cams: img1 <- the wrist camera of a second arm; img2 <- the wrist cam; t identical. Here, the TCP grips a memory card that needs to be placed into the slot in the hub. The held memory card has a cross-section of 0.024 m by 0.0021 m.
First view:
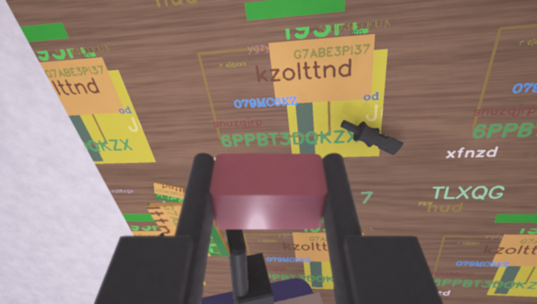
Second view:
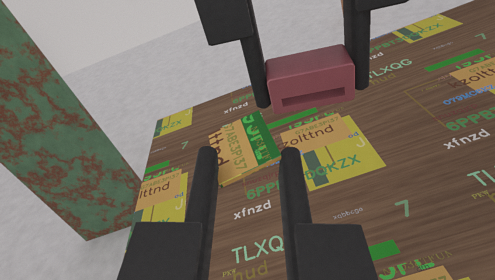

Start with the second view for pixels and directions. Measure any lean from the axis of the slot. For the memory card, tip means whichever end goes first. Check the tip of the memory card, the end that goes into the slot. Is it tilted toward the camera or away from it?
Away from it

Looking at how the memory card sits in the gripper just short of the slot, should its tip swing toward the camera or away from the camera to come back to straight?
Its tip should swing 5° toward the camera.

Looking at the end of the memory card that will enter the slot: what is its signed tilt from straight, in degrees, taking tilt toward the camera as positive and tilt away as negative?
-5°

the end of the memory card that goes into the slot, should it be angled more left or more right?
right

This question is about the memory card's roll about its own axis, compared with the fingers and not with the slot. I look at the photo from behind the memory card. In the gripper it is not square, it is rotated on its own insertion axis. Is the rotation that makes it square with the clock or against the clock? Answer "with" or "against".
with

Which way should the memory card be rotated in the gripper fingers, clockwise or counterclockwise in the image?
Clockwise

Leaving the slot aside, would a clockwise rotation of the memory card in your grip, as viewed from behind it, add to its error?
No

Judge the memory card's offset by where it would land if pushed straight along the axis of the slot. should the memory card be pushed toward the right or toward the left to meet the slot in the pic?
toward the right

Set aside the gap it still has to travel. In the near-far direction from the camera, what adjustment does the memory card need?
Move it nearer the camera.

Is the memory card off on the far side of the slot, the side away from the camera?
Yes

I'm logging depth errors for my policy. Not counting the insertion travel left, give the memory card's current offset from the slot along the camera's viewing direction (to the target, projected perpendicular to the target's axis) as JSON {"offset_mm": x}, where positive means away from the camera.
{"offset_mm": 5}

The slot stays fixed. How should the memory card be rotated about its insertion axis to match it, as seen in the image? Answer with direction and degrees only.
clockwise 9 degrees

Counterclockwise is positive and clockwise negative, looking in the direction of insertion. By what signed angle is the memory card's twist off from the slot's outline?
+9°
